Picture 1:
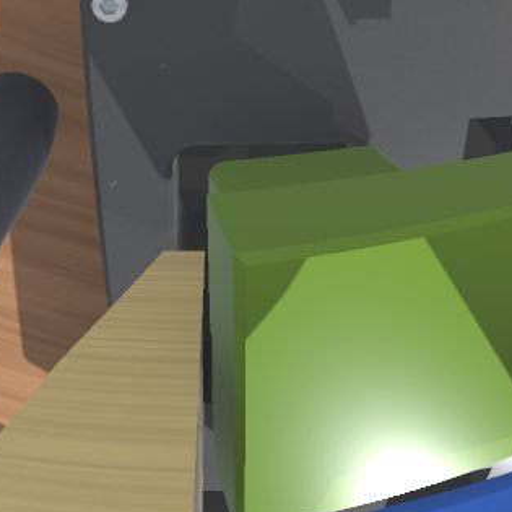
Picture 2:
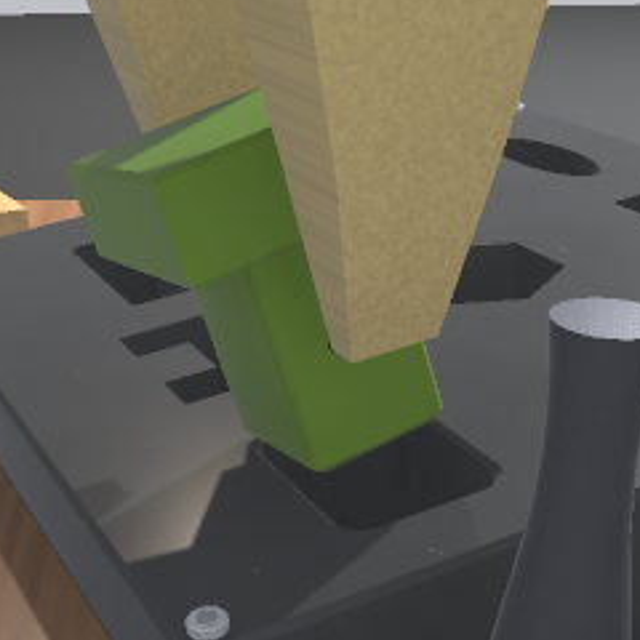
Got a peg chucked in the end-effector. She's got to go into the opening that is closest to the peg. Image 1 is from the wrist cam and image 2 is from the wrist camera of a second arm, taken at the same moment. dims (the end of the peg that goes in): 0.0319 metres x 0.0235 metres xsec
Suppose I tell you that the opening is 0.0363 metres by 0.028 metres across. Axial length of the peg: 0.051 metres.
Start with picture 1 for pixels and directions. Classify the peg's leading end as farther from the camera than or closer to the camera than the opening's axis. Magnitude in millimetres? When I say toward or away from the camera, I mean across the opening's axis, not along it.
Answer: Closer, 3 mm
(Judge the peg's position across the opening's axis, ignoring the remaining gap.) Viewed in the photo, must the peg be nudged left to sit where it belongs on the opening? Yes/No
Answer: Yes
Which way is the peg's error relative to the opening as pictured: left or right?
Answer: Right
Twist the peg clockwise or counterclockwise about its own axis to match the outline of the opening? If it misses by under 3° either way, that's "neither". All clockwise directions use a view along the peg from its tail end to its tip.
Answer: neither
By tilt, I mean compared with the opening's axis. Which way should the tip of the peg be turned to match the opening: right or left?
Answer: Right
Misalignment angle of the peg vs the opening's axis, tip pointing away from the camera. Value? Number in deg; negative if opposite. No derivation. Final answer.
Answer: 6
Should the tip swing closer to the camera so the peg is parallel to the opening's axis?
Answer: Yes
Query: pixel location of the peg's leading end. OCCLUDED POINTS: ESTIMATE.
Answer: [295, 211]
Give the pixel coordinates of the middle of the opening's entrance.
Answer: [269, 210]
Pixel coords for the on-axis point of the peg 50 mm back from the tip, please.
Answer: [419, 382]
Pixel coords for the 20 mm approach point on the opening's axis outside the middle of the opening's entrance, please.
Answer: [279, 277]
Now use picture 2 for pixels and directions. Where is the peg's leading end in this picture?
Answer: [340, 424]
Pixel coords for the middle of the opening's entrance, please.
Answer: [372, 456]
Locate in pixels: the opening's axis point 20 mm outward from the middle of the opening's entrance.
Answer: [364, 344]
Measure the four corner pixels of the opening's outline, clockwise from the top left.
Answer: [249, 438], [391, 392], [508, 477], [350, 533]
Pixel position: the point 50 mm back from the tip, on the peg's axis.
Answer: [241, 118]
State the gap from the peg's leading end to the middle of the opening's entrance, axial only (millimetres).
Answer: 5 mm
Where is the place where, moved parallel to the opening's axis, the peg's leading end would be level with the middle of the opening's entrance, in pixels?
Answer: [343, 453]
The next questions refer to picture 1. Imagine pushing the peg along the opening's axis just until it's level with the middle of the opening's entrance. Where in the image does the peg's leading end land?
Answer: [291, 195]
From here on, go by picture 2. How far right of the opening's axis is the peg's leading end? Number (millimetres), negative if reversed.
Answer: -5
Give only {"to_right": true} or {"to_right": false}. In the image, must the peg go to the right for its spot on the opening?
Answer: {"to_right": true}
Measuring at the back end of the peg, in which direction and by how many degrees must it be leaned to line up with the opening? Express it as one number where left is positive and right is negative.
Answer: -12°
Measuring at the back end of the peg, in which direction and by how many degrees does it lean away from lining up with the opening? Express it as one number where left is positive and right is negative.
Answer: +12°
